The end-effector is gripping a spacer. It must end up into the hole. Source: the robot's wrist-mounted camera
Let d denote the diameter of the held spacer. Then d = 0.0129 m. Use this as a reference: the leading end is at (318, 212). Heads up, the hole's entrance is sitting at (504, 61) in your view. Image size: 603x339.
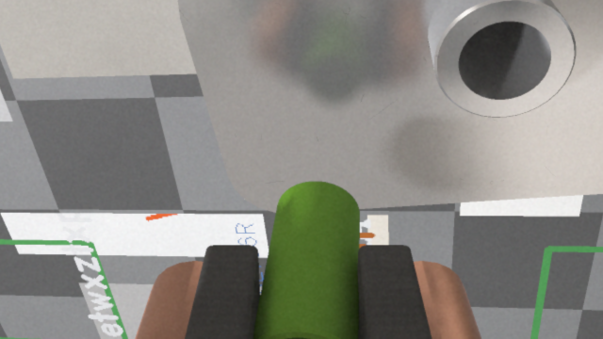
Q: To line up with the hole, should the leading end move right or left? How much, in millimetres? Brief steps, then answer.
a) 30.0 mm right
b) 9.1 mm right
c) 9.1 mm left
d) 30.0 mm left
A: Leading end at (318, 212), hole at (504, 61)
Gap along the axis ≈ 10.3 mm
Pushed straight in, it lands at (323, 170)
Its miss has a component of 190.2 px left
Scale that way ≈ 6.35 px/mm
Offset = 190.2 / 6.35 = 30.0 mm
Answer: a

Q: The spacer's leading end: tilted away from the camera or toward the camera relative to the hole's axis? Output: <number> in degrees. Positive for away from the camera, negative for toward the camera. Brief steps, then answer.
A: If it were straight, the spacer would be seen about 44° from end-on
It's seen about 45° from end-on
Its back end leans 45 - 44 = 1° away from the camera, so its leading end points toward the camera
Answer: -1

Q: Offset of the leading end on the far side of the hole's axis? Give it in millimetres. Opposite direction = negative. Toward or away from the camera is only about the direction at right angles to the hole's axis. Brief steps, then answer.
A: Leading end at (318, 212), hole at (504, 61)
Gap along the axis ≈ 10.3 mm
Pushed straight in, it lands at (323, 170)
Its miss has a component of 92.7 px away from the camera
Scale that way ≈ 5.2 px/mm
Offset = 92.7 / 5.2 = 17.8 mm
Answer: 17.8

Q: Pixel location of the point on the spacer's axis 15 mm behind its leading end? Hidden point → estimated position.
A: (310, 294)

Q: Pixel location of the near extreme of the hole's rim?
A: (504, 21)

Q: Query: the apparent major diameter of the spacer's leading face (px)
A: 83

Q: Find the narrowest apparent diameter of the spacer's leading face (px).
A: 61

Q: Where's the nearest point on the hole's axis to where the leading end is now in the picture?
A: (520, 99)
